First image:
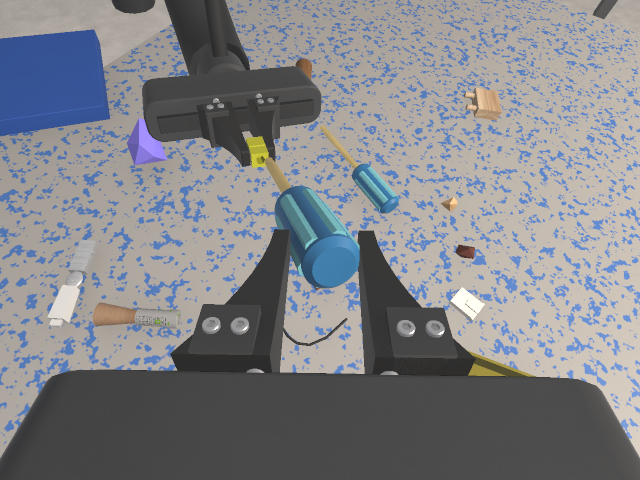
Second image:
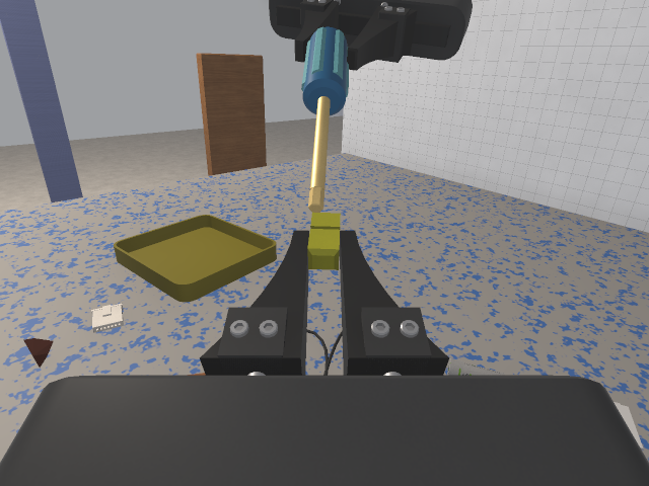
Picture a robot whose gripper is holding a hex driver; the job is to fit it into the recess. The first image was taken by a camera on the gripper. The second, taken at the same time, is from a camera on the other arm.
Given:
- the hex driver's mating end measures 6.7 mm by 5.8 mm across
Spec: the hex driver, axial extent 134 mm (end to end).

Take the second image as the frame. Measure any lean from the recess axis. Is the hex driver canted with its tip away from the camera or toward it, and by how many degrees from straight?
Tip away from the camera, 14°

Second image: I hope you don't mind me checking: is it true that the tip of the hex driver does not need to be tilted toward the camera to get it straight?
No

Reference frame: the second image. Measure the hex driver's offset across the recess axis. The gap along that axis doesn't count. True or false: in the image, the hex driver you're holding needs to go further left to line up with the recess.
False

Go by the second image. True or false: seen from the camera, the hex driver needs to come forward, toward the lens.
False
